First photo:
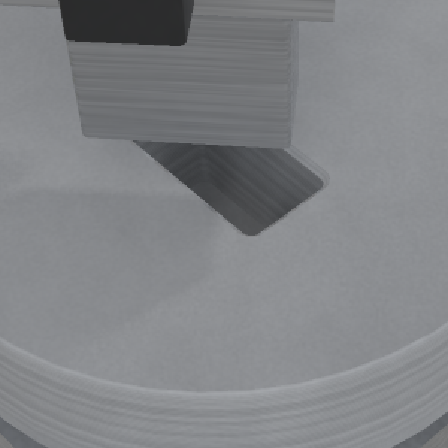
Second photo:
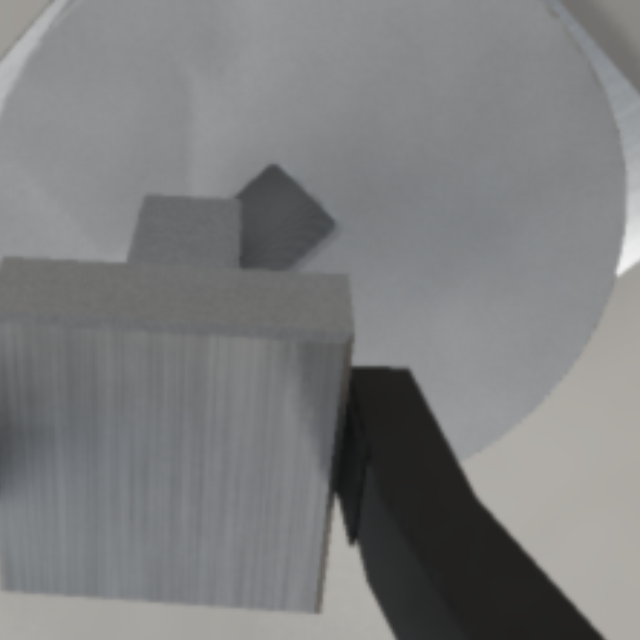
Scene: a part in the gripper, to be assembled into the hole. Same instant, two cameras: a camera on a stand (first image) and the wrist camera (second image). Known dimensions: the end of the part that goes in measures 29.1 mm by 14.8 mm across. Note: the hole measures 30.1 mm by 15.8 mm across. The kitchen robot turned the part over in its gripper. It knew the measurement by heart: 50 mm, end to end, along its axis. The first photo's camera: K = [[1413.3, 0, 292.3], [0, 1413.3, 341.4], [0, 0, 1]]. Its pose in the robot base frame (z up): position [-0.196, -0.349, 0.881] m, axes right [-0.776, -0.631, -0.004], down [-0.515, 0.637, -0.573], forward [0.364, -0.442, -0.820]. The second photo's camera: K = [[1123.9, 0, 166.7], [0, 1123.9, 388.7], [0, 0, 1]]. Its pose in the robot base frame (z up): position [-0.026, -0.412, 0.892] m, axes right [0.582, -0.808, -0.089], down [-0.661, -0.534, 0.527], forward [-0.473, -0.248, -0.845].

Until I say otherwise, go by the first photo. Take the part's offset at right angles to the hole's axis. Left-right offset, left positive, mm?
4 mm
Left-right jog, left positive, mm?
-4 mm
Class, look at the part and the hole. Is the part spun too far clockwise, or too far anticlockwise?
anticlockwise
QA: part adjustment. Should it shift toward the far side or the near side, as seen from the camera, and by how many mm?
Far side, 7 mm
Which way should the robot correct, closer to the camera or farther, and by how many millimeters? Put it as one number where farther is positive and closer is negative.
+7 mm
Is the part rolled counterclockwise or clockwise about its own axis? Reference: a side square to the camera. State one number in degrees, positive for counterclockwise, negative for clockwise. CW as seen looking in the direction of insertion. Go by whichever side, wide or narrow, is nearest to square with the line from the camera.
-10
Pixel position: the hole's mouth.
[222, 152]
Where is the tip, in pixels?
[191, 104]
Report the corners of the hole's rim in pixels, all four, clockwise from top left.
[120, 127], [196, 77], [327, 179], [250, 235]
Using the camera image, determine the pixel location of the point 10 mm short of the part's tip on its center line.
[187, 51]
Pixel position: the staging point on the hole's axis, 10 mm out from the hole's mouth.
[219, 106]
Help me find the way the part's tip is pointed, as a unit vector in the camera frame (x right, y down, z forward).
[0.00, 0.58, 0.82]
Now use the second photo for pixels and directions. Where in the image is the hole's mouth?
[241, 254]
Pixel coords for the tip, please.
[189, 285]
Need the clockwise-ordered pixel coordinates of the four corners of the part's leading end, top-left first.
[142, 194], [243, 199], [233, 369], [141, 364]
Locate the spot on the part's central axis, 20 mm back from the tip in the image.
[180, 351]
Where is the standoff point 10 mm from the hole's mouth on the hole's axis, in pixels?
[239, 281]
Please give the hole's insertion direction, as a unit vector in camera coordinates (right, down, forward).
[0.09, -0.53, 0.85]
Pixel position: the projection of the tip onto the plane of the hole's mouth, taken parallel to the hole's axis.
[197, 237]
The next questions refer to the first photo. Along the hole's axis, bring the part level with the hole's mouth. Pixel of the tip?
[199, 188]
